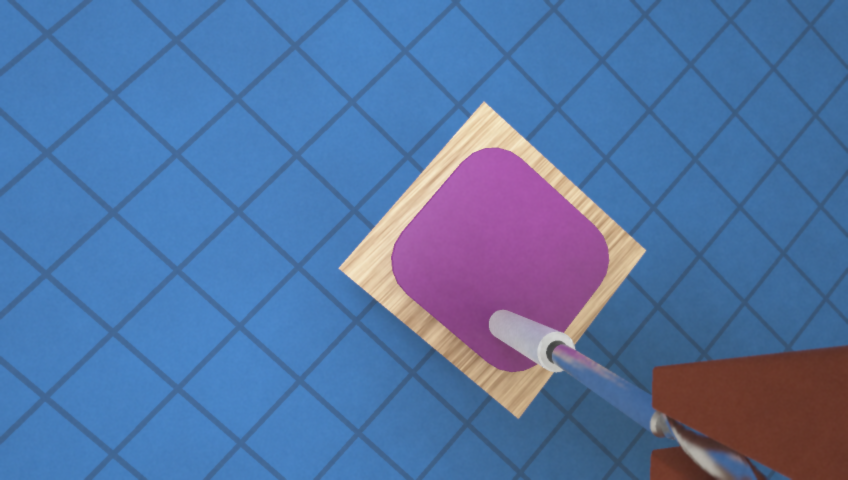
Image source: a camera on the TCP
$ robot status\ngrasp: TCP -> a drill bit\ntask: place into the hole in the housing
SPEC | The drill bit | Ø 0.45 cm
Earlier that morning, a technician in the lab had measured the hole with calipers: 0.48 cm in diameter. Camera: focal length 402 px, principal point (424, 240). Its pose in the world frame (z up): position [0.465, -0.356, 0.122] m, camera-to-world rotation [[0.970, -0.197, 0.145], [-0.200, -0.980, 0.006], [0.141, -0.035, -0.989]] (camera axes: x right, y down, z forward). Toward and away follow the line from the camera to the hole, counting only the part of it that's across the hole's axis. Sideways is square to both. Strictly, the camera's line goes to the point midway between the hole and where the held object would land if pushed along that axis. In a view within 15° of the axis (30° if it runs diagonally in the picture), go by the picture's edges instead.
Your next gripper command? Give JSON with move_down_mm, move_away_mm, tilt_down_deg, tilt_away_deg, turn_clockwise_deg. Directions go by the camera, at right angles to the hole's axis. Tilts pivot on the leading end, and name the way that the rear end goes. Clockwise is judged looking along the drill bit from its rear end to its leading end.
{"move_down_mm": -0.1, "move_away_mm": 0.0, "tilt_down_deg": -4, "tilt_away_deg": -7, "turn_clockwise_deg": 0}
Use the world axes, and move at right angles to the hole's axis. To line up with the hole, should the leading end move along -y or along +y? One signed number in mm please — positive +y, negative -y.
+0.1
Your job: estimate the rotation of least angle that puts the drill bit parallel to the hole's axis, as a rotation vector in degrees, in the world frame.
[-7, -3, 0]
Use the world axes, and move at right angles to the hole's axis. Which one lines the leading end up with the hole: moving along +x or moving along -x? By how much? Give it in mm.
0.0 mm
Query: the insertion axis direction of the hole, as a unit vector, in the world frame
[0.00, 0.00, -1.00]
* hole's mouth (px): (557, 352)
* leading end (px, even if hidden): (560, 354)
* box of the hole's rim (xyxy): [546, 340, 568, 364]
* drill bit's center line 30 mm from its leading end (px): (692, 440)
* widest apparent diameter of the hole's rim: 24 px
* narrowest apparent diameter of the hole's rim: 22 px
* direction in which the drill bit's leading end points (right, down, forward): [-0.22, -0.08, 0.97]
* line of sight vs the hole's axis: 29.1°
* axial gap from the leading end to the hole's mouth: 1.4 mm
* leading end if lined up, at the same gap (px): (560, 354)
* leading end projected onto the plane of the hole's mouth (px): (557, 352)
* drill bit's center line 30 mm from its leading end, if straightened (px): (676, 414)
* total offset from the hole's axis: 0.1 mm
